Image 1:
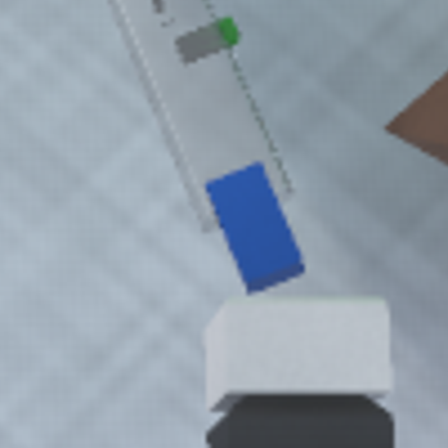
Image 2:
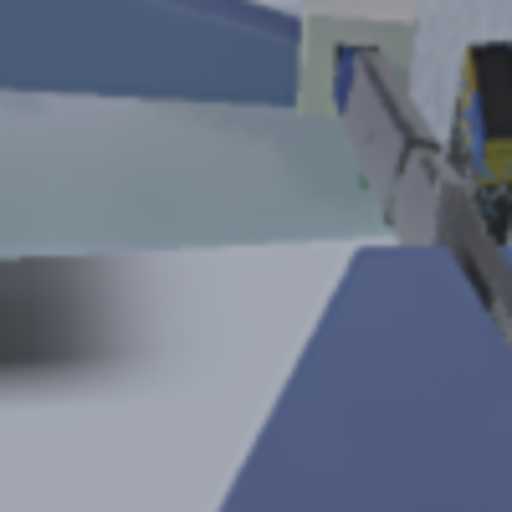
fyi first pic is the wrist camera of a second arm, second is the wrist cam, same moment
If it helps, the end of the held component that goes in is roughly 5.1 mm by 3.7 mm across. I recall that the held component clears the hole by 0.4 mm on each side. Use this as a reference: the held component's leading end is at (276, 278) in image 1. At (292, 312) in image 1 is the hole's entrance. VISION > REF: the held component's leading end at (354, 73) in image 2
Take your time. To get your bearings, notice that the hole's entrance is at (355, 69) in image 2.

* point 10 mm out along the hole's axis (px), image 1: (289, 196)
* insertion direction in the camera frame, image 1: [0.00, 0.98, -0.18]
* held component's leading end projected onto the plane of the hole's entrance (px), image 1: (277, 311)
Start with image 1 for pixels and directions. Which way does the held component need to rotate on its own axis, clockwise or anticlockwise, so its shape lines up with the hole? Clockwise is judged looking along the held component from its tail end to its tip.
anticlockwise
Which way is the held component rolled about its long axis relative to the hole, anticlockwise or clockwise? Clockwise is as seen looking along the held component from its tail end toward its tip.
clockwise
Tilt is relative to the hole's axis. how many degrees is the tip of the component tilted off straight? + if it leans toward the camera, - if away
+7°
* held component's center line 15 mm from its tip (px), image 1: (211, 127)
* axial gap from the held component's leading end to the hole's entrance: 2.9 mm
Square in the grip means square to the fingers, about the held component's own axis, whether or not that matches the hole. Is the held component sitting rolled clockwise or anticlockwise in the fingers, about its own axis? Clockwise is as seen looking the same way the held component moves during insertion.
clockwise
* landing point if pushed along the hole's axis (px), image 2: (355, 58)
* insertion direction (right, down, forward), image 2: [0.18, -0.56, 0.81]
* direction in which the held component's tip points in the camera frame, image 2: [0.00, -0.28, 0.96]
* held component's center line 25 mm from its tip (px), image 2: (389, 139)
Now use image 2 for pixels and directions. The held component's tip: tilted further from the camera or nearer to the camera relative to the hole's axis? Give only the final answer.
further
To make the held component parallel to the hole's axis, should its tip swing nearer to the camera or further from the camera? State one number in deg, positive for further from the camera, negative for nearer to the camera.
-19
